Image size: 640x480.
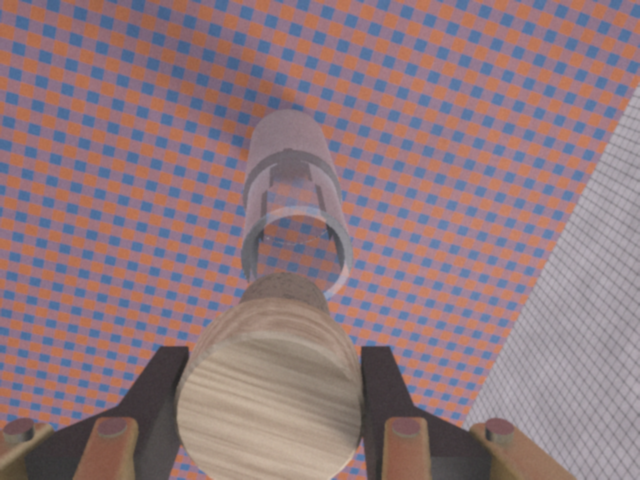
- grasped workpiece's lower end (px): (283, 314)
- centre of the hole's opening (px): (297, 259)
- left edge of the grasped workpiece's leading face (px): (237, 316)
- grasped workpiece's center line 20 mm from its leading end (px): (278, 352)
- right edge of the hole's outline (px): (344, 256)
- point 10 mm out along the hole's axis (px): (298, 275)
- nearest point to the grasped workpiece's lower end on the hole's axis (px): (299, 280)
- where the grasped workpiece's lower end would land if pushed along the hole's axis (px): (283, 292)
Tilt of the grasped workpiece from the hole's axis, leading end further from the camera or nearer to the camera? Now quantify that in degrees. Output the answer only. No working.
further, 5°
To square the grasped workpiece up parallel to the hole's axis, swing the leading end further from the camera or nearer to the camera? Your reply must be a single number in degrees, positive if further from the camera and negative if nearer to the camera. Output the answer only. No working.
-5
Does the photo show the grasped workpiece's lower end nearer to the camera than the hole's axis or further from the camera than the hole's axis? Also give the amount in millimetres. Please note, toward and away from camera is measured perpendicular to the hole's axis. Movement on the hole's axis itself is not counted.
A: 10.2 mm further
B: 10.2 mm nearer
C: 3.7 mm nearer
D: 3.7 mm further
A
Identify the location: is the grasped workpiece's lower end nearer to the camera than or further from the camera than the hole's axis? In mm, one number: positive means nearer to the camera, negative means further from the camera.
-10.2
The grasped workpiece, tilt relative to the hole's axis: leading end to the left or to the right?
right
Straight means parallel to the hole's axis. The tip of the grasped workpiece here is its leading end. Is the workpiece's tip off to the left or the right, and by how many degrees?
The right, 4°
